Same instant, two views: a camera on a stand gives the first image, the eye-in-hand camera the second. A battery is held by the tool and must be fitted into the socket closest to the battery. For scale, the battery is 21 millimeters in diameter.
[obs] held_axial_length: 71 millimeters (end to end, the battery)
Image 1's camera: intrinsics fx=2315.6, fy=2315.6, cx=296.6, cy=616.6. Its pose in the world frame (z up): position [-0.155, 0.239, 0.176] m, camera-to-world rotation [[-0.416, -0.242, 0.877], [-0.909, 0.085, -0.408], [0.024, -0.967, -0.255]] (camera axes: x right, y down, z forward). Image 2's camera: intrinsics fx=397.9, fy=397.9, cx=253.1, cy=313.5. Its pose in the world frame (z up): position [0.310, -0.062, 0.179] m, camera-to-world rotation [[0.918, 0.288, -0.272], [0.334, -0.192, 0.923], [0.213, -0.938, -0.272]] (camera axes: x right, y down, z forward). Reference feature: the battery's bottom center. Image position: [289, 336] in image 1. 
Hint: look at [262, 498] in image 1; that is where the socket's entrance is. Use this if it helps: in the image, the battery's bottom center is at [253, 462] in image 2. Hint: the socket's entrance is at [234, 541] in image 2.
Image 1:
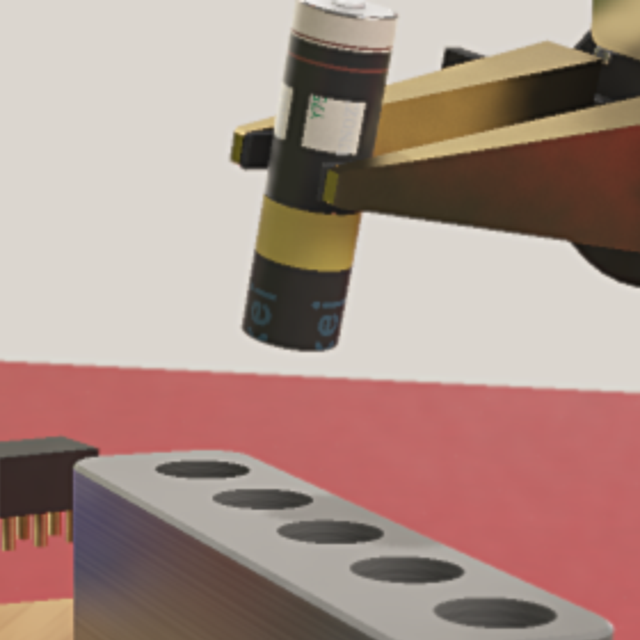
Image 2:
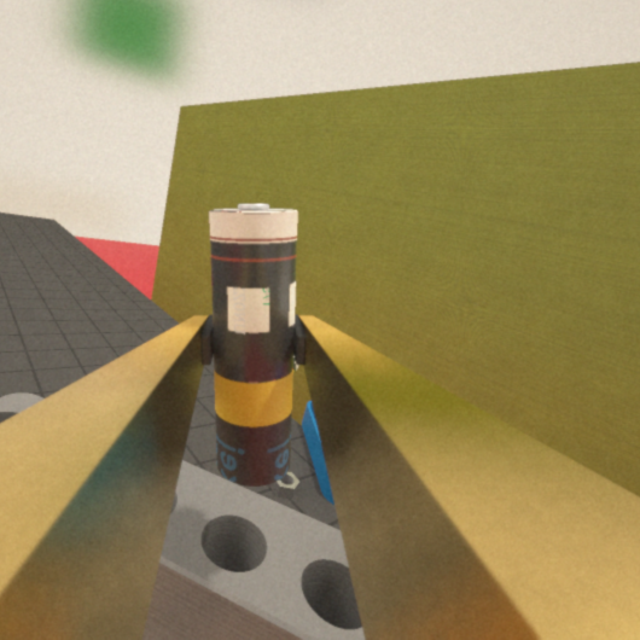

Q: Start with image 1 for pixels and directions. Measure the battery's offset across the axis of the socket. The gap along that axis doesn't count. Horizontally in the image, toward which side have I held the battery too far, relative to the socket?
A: The right.
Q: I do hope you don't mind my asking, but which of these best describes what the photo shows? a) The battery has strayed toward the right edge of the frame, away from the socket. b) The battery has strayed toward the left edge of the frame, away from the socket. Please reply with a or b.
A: a
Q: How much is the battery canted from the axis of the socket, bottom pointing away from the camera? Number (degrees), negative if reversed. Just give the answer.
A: +9
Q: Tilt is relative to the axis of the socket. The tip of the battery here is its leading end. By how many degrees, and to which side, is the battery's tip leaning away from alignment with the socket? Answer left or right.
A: 8 degrees, left
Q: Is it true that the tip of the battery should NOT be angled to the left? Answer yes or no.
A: yes
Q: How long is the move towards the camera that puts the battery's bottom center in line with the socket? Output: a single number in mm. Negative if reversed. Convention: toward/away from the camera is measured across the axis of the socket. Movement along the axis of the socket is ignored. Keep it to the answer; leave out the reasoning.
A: +3.2
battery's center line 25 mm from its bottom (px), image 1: [309, 222]
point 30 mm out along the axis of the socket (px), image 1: [265, 360]
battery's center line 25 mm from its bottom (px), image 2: [253, 382]
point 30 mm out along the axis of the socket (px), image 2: [254, 464]
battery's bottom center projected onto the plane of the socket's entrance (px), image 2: [229, 556]
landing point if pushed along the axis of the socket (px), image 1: [285, 496]
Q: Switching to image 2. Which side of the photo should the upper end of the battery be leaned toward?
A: The right.
